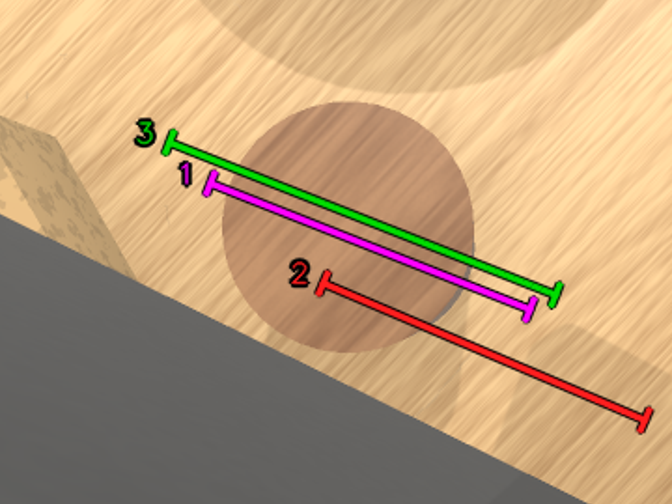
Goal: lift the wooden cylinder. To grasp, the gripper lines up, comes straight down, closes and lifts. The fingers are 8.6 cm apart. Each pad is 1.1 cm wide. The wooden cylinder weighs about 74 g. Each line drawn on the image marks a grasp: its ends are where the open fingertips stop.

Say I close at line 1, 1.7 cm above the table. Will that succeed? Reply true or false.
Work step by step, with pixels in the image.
Open fingertips: (210, 183) and (529, 309)
Way in: clear.
The fingers overlap it by 4.4 cm from their tips.
Width at the pads: 5.0 cm
Once gripped, the pads press on it head-on.
Weight: about 74 g
Center of mass: (366, 237), 0.2 cm horizontally from the middle of where it's gripped
The pads can hold that.
Answer: true
